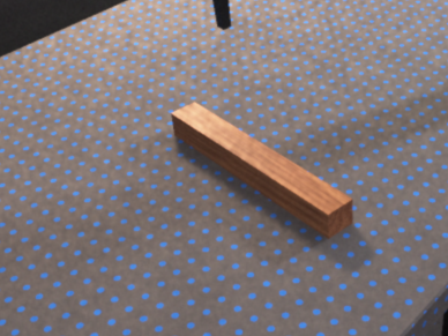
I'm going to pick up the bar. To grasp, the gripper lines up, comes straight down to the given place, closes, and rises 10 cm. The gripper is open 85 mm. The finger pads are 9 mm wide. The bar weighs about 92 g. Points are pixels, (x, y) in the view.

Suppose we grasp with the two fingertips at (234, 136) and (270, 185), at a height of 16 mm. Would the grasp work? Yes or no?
No
